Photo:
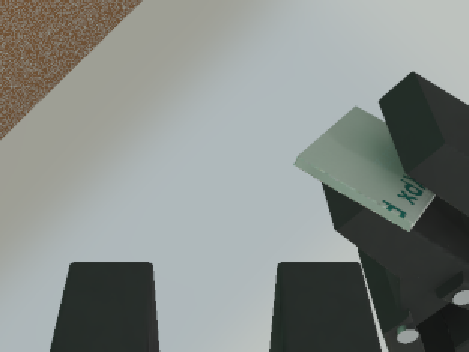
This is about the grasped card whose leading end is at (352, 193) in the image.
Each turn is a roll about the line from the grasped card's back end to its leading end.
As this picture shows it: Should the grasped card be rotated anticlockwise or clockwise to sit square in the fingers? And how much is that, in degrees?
Clockwise, 22 degrees
